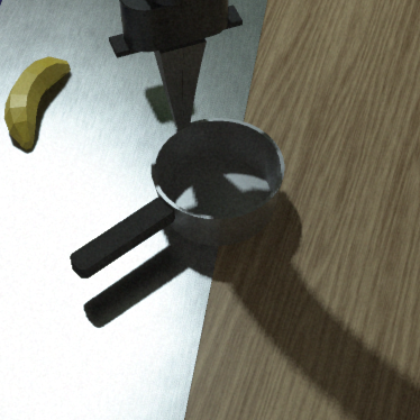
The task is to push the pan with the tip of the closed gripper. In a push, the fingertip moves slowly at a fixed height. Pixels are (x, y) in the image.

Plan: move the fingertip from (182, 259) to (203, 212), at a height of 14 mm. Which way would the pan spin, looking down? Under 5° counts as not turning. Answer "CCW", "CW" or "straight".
straight

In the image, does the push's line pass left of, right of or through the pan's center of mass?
Through it

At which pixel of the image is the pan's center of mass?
(211, 192)
